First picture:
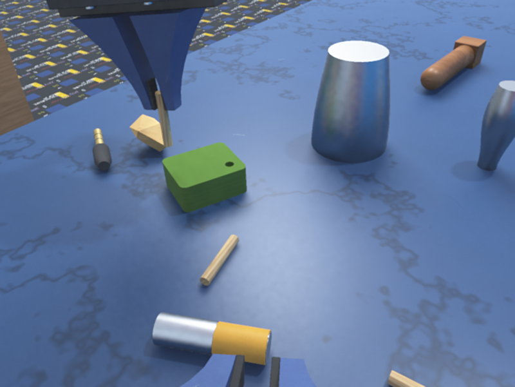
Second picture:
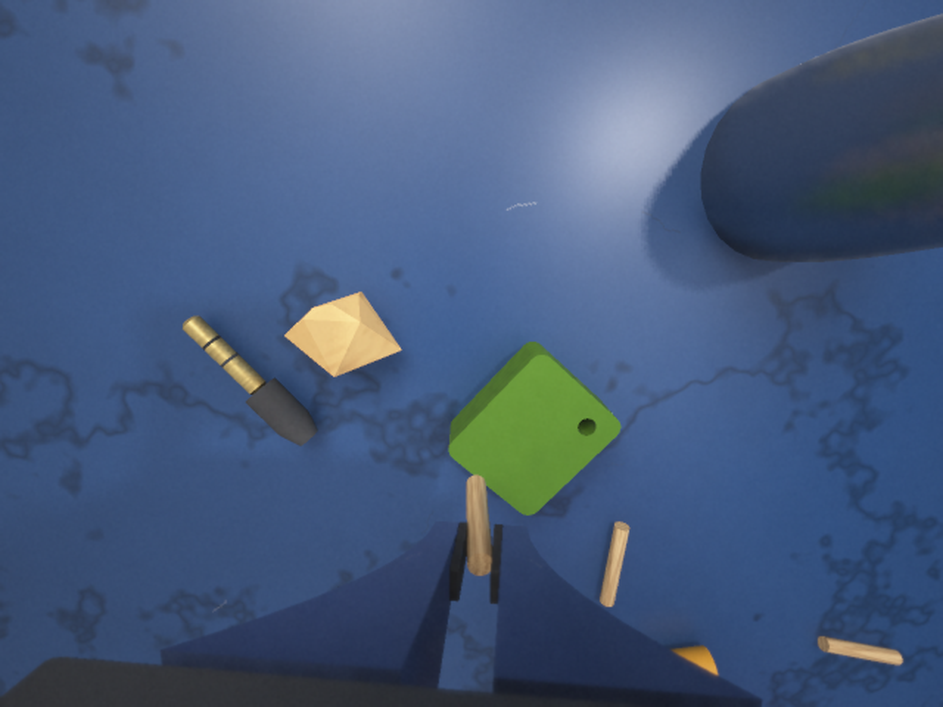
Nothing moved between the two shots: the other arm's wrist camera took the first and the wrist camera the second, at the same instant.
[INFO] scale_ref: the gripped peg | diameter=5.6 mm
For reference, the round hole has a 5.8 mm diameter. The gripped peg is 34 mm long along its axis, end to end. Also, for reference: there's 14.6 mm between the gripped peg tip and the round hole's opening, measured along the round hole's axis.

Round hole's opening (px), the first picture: (229, 164)
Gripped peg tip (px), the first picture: (168, 144)
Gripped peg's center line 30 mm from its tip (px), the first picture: (161, 99)
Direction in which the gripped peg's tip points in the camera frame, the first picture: [0.02, 0.81, 0.58]
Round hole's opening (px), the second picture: (587, 427)
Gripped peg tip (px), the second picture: (476, 484)
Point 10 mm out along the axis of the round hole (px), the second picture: (596, 440)
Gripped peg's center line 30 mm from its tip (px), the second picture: (479, 551)
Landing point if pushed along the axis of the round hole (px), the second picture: (474, 460)
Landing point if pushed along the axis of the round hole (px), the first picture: (171, 164)

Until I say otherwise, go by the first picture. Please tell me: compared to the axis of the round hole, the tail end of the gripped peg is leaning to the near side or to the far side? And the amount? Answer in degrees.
Far side, 2°

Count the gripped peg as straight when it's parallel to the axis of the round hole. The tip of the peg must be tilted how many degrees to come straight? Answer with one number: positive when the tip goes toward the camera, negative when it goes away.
-2°

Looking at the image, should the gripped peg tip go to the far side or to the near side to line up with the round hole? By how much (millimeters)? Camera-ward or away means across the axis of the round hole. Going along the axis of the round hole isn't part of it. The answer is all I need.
Near side, 7.4 mm

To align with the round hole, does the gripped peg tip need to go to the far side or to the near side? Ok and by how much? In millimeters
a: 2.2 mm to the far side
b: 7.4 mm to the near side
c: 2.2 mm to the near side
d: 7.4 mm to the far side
b

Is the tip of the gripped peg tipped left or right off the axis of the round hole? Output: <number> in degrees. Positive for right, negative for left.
-1
